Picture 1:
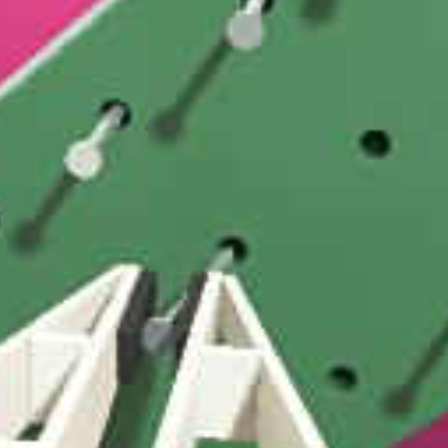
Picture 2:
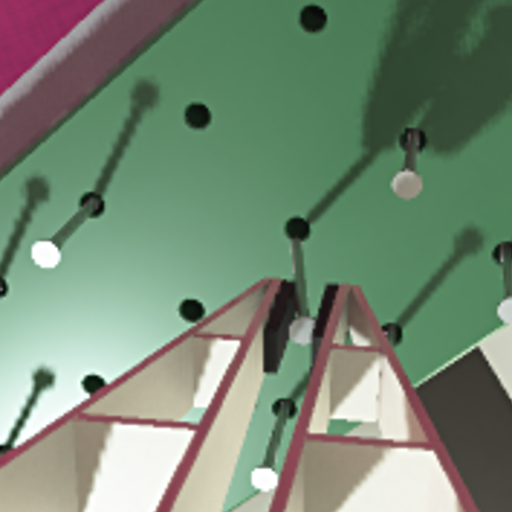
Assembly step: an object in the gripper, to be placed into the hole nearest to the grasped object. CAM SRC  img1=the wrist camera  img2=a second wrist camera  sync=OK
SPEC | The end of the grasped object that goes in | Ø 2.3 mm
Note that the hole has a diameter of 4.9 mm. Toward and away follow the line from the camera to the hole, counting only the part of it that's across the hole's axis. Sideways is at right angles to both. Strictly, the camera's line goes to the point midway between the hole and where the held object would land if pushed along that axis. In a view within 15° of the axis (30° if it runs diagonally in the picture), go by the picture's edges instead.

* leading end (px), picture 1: (232, 248)
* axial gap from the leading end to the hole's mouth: 1 mm
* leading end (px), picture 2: (295, 237)
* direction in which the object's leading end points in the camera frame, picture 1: [0.25, -0.30, 0.92]
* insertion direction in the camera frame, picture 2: [0.08, -0.39, 0.92]
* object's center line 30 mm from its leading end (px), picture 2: (301, 306)
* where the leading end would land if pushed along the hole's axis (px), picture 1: (232, 245)
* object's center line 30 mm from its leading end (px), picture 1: (177, 314)
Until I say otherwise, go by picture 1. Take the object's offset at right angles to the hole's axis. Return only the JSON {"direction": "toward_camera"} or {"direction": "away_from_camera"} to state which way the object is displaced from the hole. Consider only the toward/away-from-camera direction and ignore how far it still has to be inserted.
{"direction": "toward_camera"}
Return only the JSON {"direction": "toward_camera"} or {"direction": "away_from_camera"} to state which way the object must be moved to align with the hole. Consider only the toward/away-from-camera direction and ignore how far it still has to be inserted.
{"direction": "away_from_camera"}
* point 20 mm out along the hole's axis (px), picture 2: (282, 269)
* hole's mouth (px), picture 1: (231, 252)
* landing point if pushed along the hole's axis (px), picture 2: (296, 234)
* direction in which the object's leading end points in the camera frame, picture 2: [-0.10, -0.41, 0.90]
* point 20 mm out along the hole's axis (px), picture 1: (220, 298)
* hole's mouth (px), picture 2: (297, 229)
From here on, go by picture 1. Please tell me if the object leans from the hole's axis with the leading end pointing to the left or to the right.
right
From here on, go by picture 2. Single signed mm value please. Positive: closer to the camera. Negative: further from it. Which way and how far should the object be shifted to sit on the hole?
1
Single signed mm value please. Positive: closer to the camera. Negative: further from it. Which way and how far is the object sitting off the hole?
-1
